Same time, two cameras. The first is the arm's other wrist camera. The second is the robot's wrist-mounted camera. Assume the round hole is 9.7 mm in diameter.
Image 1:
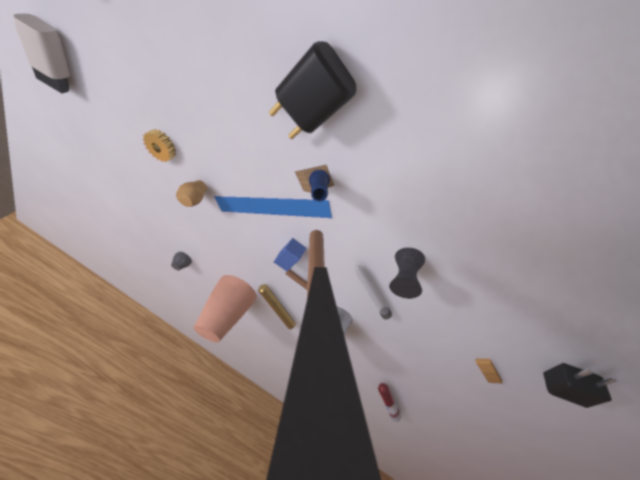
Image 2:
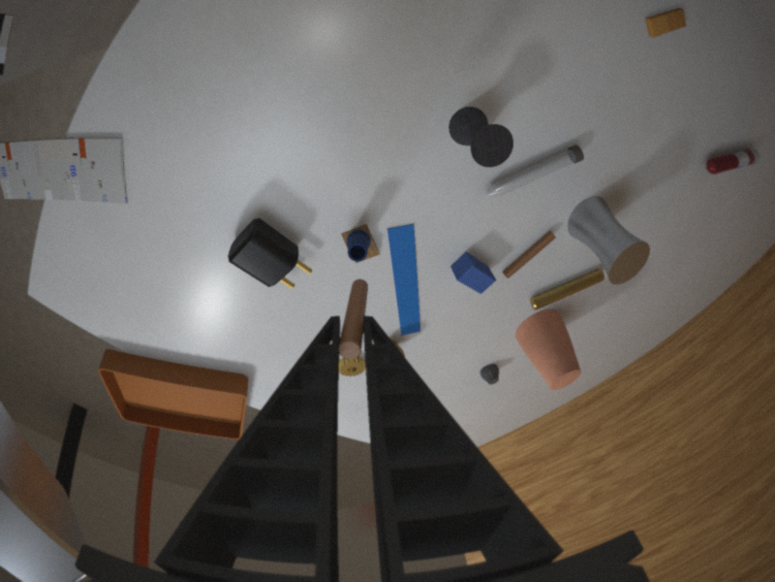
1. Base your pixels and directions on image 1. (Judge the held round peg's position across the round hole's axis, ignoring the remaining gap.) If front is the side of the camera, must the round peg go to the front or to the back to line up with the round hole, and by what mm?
To the front, 2.8 mm.

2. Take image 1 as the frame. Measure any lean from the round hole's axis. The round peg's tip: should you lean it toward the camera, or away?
toward
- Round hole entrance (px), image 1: (319, 194)
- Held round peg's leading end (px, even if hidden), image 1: (316, 235)
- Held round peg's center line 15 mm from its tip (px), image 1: (316, 250)
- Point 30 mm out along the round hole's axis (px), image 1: (319, 215)
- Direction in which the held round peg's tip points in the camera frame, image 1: [-0.01, -0.55, 0.84]
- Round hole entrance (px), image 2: (357, 252)
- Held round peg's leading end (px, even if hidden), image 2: (360, 286)
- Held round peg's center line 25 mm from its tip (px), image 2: (356, 309)
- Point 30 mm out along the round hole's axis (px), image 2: (355, 269)
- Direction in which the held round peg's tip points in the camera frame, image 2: [0.00, -0.43, 0.90]
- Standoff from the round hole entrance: 47.7 mm
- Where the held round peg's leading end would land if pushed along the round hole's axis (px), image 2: (361, 255)
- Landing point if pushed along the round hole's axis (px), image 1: (316, 197)

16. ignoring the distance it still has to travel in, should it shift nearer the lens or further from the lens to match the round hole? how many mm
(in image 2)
nearer the lens, 1.7 mm
